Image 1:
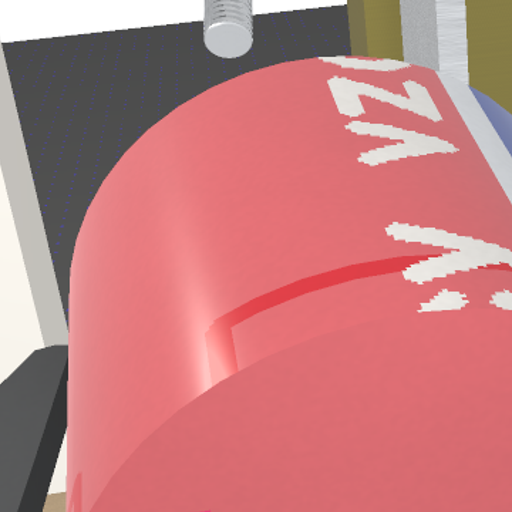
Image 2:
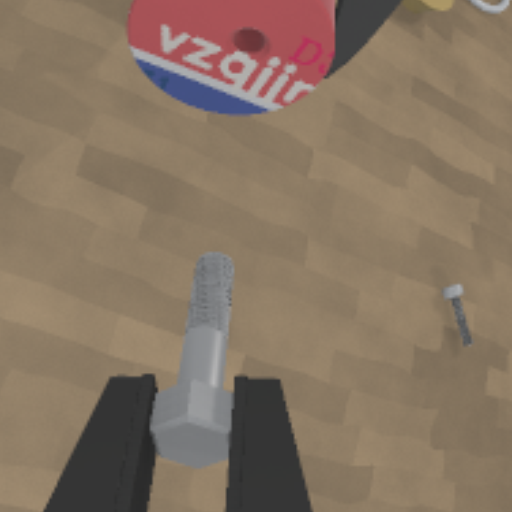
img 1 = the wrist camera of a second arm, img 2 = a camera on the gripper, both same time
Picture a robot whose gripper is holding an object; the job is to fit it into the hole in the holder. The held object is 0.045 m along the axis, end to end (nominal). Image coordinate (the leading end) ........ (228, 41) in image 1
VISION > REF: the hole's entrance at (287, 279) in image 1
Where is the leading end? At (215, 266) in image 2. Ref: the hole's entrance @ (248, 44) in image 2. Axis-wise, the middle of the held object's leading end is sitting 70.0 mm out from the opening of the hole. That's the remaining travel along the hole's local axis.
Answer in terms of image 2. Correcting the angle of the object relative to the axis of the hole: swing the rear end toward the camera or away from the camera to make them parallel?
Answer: Away
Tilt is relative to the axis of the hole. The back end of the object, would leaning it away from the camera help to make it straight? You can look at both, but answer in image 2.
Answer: Yes
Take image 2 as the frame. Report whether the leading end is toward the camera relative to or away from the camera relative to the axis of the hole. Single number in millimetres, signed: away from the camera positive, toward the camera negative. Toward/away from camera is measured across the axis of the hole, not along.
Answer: 0.1
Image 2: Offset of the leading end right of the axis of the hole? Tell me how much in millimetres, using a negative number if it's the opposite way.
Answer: -0.2
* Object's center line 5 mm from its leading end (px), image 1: (228, 19)
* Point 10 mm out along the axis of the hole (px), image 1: (275, 234)
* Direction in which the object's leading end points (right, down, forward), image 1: [0.07, 0.85, -0.52]
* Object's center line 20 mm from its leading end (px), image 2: (206, 333)
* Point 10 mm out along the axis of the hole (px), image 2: (244, 68)
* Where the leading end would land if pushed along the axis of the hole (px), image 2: (247, 45)
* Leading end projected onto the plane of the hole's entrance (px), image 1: (288, 280)
